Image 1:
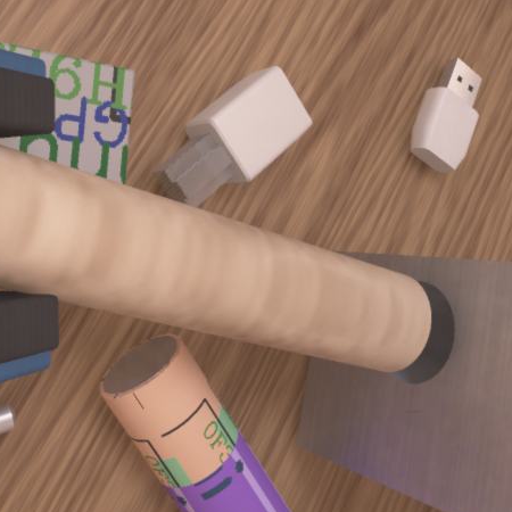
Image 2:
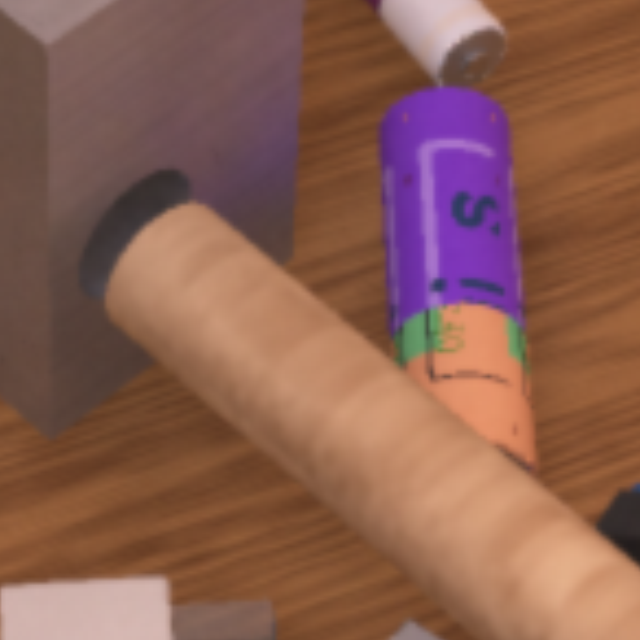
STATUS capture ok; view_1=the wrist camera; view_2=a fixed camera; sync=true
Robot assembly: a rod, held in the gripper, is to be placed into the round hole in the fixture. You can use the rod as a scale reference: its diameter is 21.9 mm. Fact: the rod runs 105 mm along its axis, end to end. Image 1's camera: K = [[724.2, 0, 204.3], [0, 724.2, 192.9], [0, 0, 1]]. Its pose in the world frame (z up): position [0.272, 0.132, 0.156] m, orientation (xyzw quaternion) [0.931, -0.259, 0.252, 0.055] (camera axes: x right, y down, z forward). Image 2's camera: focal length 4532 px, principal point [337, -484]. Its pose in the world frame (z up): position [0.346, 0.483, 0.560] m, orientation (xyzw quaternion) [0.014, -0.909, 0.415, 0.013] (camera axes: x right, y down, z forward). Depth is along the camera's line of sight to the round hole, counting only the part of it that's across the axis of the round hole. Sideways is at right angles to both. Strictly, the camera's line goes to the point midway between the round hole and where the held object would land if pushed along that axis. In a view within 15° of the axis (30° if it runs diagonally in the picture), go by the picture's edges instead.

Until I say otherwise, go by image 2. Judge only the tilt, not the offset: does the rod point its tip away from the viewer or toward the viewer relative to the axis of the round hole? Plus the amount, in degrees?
Away, 3 deg

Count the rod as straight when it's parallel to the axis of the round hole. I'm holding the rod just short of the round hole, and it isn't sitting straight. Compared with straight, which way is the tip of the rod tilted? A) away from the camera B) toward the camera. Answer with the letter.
A

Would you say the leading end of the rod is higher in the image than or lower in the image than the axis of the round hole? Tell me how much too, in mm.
Lower, 1.1 mm

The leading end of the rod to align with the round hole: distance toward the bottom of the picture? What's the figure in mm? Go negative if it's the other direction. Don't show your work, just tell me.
-1.1
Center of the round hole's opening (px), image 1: [413, 331]
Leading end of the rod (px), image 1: [391, 322]
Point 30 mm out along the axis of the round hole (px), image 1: [310, 311]
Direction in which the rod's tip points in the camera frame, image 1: [0.82, 0.27, 0.51]
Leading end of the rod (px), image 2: [161, 265]
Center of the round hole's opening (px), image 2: [135, 233]
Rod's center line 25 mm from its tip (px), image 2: [275, 361]
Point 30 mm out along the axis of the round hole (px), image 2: [277, 349]
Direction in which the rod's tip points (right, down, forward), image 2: [-0.68, -0.47, 0.57]
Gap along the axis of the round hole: 6.9 mm
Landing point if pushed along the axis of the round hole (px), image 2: [129, 239]
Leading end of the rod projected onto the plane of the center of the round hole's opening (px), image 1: [413, 326]

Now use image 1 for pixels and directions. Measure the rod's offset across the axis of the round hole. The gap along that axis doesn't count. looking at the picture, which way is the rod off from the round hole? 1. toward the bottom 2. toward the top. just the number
2

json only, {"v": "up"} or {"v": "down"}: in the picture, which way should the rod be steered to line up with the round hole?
{"v": "down"}
